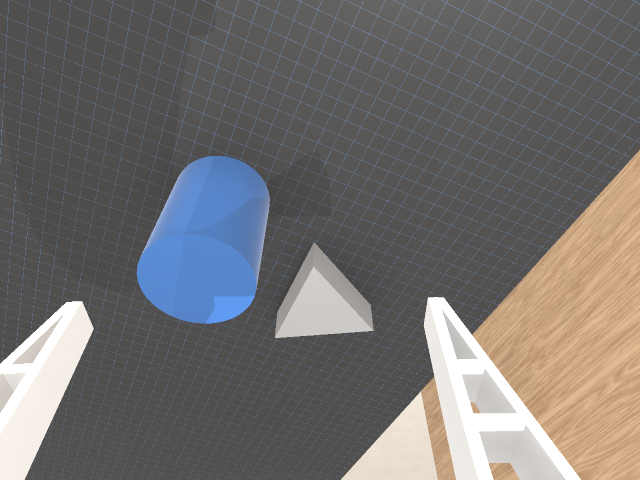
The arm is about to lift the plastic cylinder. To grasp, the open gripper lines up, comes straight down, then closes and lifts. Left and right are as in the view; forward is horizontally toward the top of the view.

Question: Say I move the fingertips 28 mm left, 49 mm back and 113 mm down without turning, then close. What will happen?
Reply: It's held firmly, and lifts cleanly.

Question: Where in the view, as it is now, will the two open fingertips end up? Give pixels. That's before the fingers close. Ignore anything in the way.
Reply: (142, 229) and (326, 226)

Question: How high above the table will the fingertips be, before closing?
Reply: 51 mm
